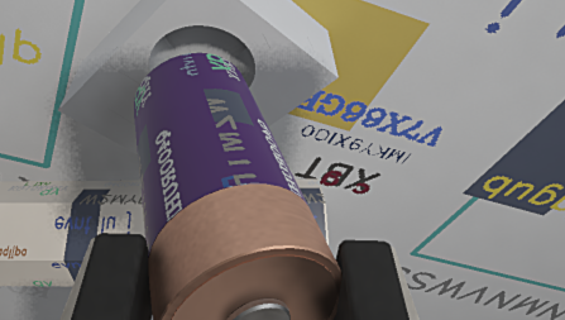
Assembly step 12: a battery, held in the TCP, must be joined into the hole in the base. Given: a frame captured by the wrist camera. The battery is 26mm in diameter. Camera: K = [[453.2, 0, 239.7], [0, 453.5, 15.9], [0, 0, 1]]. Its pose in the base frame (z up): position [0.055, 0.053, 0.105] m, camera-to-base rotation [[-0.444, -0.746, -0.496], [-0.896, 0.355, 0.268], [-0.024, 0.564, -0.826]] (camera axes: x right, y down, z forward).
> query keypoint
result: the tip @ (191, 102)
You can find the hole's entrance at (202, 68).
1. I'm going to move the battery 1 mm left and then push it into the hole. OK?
No. That move goes the wrong way. Tilt the battery's rear end 15° left and 12° to the far side, pivoting on its tip. Shift the battery 1 mm right. Then slide it straight in.
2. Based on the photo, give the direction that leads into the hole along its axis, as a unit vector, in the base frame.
[0.00, 0.00, -1.00]
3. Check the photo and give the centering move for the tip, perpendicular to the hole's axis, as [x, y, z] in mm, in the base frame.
[-0.5, -1.2, 0.0]
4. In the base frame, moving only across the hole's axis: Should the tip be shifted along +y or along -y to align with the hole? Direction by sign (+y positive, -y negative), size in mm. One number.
-1
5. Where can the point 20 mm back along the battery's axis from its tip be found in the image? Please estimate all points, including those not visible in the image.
(209, 162)
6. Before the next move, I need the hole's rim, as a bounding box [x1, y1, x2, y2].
[149, 25, 255, 106]
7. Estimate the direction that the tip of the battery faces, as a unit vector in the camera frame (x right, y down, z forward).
[-0.26, -0.41, 0.88]
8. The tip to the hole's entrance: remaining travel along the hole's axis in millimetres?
11 mm
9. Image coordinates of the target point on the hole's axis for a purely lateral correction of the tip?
(197, 101)
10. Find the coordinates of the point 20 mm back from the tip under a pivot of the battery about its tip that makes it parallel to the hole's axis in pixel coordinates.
(180, 177)
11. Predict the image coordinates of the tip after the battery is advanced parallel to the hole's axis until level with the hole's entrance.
(197, 68)
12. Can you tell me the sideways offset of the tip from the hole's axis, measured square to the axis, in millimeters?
1
